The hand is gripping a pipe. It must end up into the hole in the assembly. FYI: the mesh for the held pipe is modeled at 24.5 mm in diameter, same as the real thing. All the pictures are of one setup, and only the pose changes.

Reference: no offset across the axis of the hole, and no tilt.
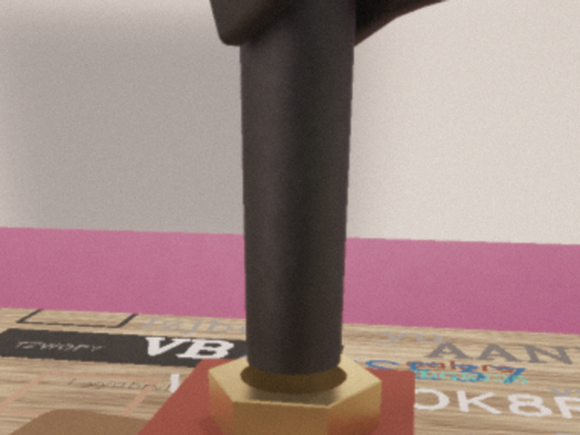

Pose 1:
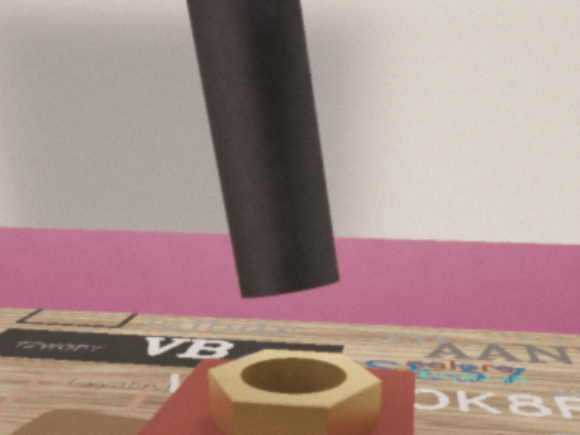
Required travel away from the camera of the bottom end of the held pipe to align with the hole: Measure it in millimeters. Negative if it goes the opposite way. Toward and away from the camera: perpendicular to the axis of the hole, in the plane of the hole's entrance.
2
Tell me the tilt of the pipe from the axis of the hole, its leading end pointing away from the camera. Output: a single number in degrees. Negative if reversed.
-9
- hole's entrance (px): (293, 374)
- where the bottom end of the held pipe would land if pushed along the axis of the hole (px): (289, 377)

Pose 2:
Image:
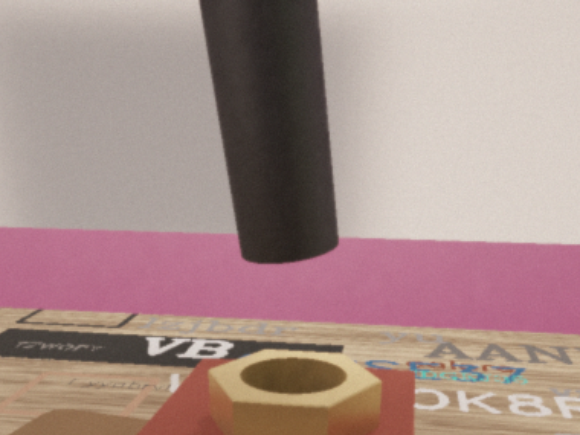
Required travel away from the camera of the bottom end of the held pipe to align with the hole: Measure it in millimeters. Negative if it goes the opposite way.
-5
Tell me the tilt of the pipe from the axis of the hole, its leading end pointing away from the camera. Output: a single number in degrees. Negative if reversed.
6
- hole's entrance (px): (293, 374)
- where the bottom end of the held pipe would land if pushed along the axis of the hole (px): (288, 368)

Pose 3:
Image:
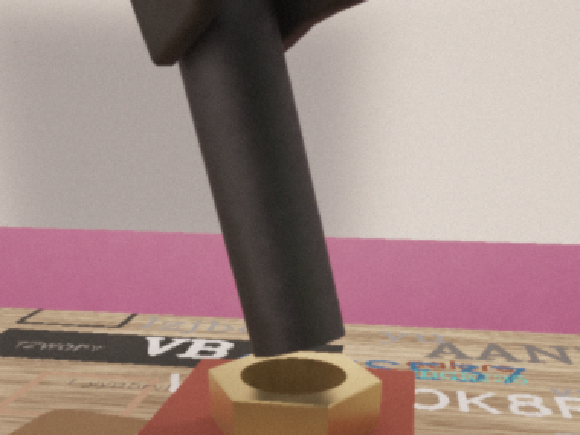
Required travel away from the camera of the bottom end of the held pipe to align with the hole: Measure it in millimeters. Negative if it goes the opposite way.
-1
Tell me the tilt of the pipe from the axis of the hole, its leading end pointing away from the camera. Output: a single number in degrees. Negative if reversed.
-10
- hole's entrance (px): (293, 374)
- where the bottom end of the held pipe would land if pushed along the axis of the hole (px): (299, 372)

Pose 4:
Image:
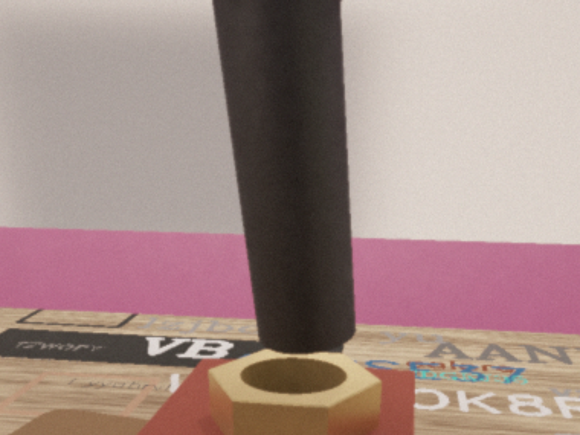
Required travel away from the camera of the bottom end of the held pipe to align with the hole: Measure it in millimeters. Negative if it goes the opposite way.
3
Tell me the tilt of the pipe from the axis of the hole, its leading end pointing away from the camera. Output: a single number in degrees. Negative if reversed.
9
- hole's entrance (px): (293, 374)
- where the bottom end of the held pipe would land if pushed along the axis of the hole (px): (306, 378)

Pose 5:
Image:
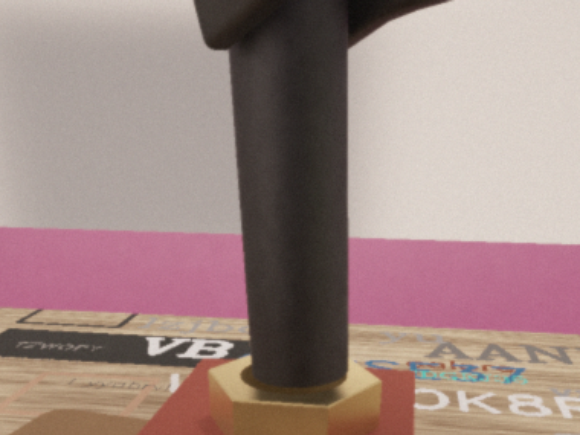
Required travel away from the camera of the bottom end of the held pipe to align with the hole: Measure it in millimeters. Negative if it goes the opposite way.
5
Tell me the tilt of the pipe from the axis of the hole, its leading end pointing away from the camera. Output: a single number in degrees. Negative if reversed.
1
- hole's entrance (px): (293, 374)
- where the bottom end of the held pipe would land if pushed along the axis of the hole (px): (300, 381)

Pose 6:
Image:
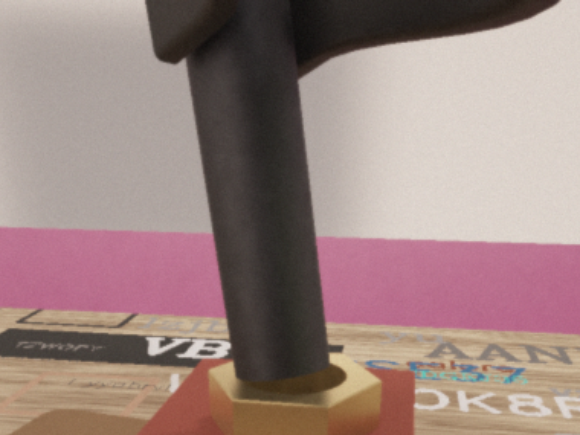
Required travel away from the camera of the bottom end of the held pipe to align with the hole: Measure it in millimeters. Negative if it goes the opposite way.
4
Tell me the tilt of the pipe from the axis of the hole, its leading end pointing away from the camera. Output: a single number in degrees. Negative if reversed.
-9
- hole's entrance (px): (293, 374)
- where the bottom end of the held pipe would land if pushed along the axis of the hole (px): (282, 379)

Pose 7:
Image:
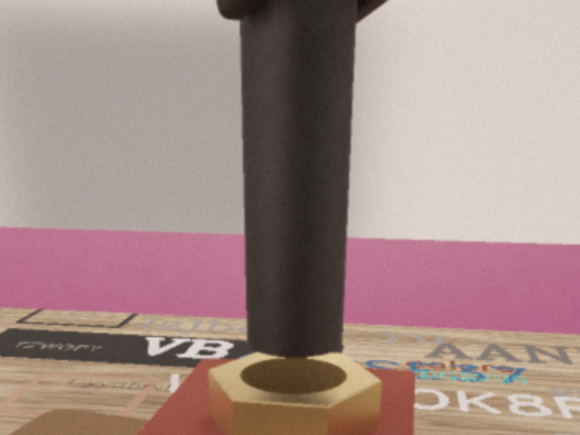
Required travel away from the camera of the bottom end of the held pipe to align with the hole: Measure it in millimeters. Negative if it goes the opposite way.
0
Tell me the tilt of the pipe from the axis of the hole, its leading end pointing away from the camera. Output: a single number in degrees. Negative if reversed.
0
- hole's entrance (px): (293, 374)
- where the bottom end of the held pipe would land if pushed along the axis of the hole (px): (294, 374)
